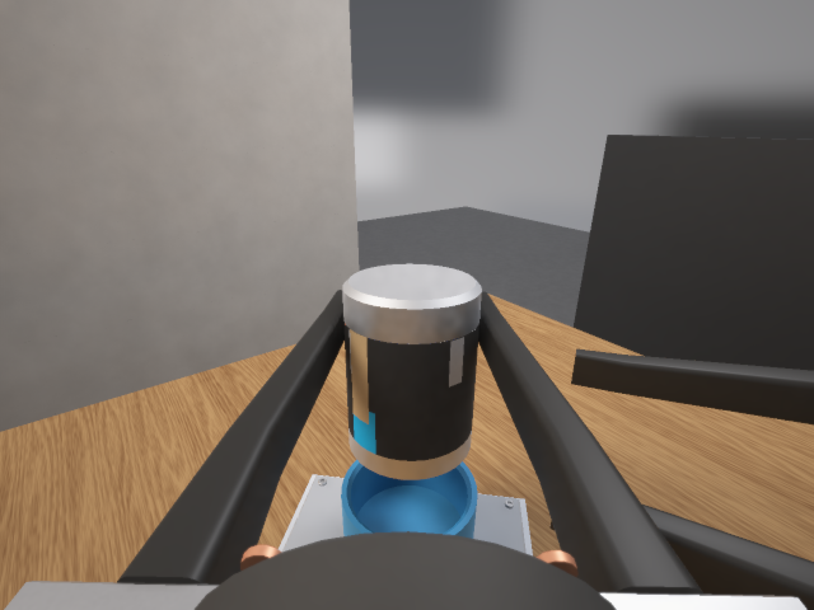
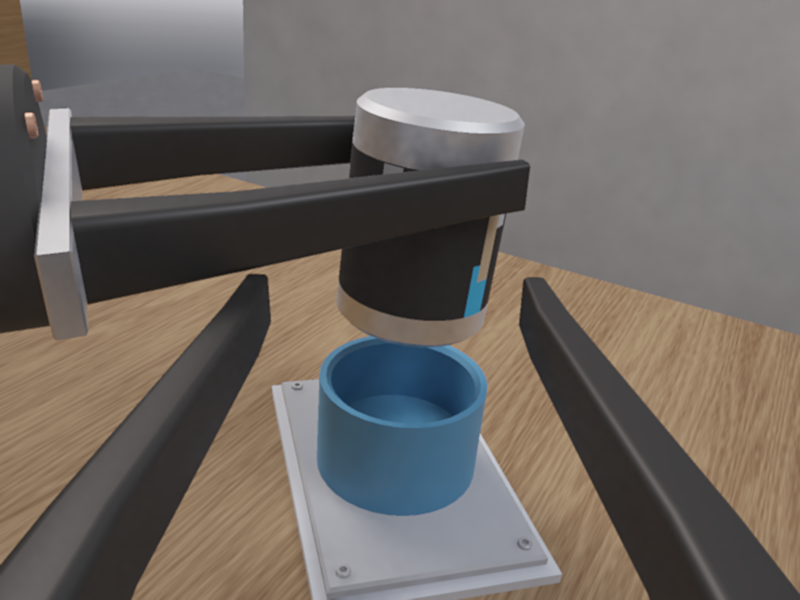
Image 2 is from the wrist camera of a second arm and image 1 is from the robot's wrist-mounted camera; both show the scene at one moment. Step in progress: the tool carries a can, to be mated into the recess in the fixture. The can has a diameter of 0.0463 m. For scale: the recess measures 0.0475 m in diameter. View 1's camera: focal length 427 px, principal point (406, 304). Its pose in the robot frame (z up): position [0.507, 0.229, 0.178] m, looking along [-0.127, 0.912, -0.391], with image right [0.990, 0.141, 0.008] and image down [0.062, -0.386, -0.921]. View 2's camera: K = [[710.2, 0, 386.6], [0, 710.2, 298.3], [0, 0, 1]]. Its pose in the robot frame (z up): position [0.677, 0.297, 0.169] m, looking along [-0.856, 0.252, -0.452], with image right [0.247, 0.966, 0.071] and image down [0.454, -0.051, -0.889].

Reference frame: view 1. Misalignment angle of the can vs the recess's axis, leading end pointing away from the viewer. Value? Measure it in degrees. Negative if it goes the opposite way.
-3
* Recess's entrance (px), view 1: (409, 486)
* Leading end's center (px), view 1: (409, 440)
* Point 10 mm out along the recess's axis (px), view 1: (409, 467)
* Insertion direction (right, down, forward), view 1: [-0.01, 0.92, 0.39]
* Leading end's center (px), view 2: (409, 313)
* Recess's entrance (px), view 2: (403, 376)
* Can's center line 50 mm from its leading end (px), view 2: (433, 156)
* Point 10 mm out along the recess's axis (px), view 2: (406, 350)
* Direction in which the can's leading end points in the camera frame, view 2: [-0.12, 0.89, 0.43]
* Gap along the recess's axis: 23.5 mm
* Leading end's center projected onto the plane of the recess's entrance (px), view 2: (403, 376)
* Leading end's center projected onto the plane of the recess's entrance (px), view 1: (409, 486)

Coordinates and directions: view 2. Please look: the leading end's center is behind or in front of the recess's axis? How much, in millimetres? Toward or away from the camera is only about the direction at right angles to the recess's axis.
In front, 0.1 mm
